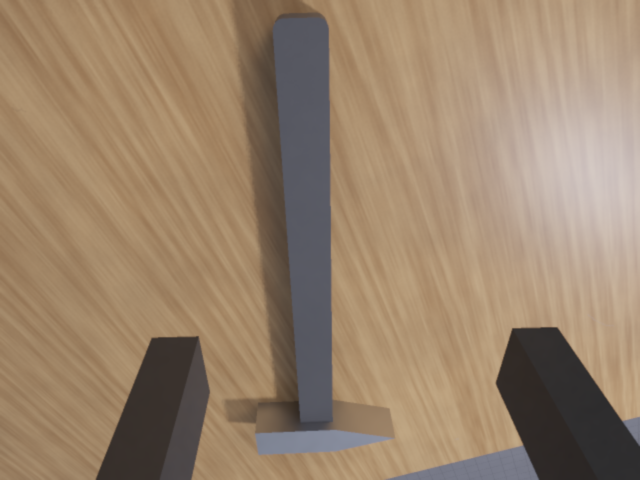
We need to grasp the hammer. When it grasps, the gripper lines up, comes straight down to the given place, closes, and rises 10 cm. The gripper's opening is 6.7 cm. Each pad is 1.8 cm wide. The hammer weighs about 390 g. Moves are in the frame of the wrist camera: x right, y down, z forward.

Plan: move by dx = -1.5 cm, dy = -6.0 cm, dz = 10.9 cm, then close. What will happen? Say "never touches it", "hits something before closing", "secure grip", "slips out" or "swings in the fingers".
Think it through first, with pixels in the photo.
Open fingertips: (234, 169) and (376, 167)
Their height above the table: 1.0 cm
Way in: clear.
The fingers overlap it by 0.8 cm from their tips.
Width at the pads: 2.1 cm
Once gripped, the pads press on it head-on.
Weight: about 390 g
Center of mass: (312, 407), 17.2 cm horizontally from the middle of where it's gripped
That's more twist than the pads can resist.
Answer: swings in the fingers

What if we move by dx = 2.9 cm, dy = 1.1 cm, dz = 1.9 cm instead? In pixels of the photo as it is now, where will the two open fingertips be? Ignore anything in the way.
(333, 383) and (582, 376)

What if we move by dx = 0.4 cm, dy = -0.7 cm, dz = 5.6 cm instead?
(256, 297) and (447, 293)

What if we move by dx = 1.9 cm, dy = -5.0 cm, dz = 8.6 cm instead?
(305, 184) and (464, 182)

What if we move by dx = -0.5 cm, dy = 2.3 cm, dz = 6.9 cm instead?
(238, 371) and (414, 366)

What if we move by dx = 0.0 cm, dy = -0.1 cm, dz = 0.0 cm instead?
(205, 355) and (501, 347)

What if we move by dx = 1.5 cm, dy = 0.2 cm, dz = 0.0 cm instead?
(274, 370) and (569, 362)

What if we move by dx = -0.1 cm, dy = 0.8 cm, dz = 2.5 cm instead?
(224, 364) and (462, 357)
